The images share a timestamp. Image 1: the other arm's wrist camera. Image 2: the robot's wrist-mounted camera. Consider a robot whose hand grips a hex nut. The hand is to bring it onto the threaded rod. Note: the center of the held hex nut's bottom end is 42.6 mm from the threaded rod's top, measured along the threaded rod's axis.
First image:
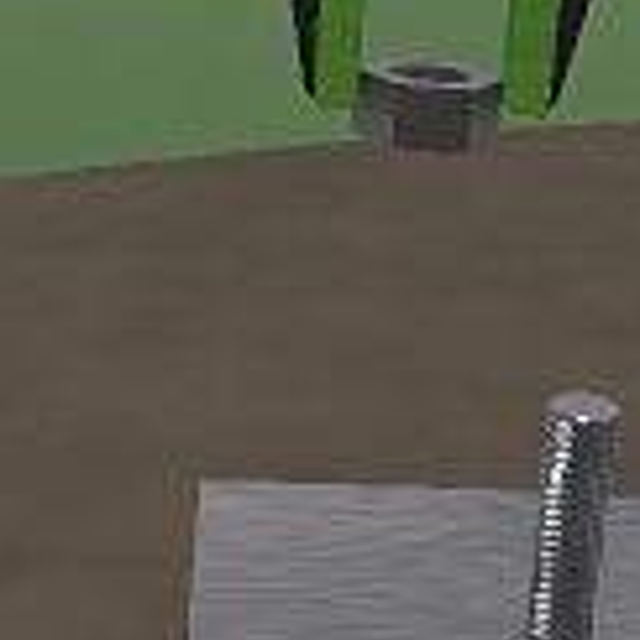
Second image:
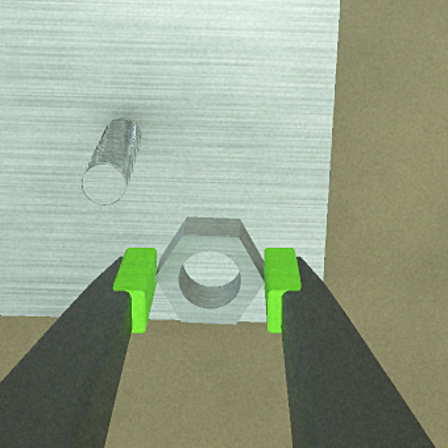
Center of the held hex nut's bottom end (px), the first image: (424, 138)
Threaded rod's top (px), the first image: (585, 405)
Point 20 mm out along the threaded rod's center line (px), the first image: (599, 289)
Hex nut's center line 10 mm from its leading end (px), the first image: (430, 74)
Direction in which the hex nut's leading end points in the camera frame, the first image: [-0.08, 0.83, 0.55]
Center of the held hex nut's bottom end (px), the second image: (212, 259)
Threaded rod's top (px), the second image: (103, 184)
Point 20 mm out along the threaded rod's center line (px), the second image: (92, 213)
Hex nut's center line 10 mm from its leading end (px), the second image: (209, 279)
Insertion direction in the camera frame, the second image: [0.00, -0.28, 0.96]
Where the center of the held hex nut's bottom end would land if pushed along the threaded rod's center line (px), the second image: (216, 190)
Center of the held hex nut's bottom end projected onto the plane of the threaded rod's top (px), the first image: (405, 395)
